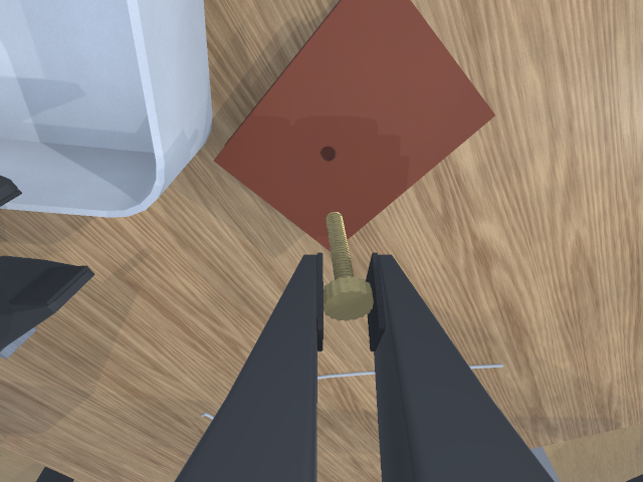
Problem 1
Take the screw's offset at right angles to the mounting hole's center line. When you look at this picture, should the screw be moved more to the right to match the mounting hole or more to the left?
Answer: left

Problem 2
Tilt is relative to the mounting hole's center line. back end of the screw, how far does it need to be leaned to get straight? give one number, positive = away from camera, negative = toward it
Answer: -11°

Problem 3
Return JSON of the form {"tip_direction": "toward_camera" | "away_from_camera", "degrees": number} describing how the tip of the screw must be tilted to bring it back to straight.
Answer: {"tip_direction": "away_from_camera", "degrees": 11}

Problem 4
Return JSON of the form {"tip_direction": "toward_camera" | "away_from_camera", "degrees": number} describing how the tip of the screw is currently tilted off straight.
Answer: {"tip_direction": "toward_camera", "degrees": 11}

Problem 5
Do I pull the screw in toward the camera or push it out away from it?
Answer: Pull it in toward the camera, 2 mm.

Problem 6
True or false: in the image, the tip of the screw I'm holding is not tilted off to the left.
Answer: False
